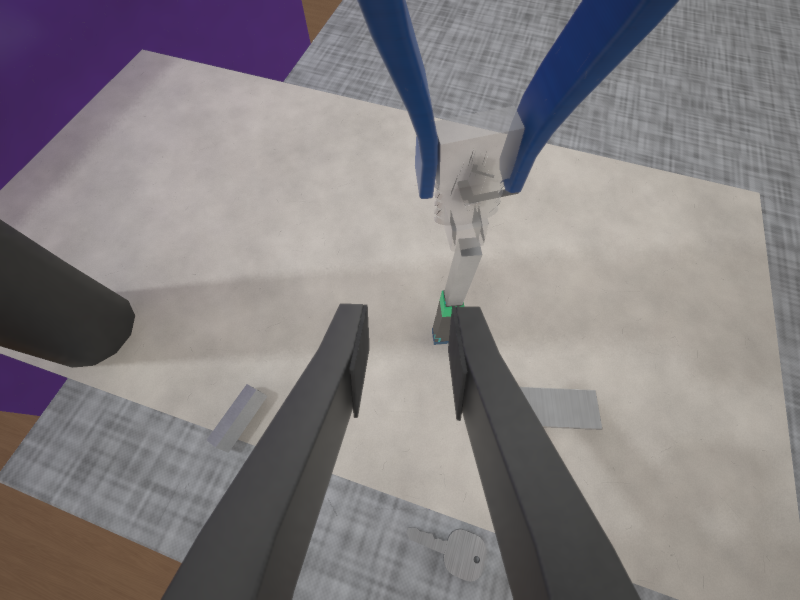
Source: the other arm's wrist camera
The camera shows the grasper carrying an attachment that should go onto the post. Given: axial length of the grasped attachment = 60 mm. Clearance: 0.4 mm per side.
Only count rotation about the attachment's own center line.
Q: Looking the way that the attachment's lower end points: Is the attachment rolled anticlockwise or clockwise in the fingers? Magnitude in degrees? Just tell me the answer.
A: 5.1° anticlockwise
